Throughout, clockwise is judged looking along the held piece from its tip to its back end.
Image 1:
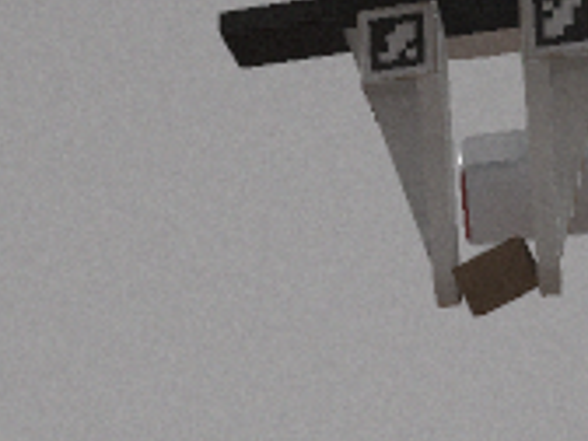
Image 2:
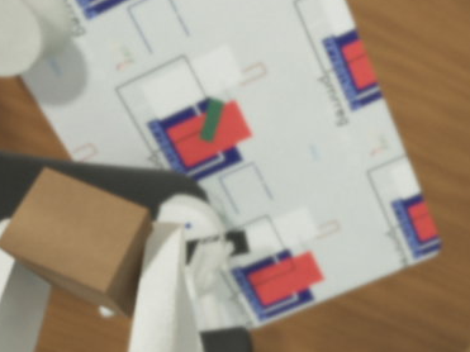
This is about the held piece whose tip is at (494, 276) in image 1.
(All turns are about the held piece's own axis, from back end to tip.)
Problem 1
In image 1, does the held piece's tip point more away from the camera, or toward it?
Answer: Toward

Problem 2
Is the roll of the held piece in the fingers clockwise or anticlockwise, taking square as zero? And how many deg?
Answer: Anticlockwise, 21°

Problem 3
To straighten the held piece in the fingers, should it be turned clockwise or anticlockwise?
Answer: Clockwise
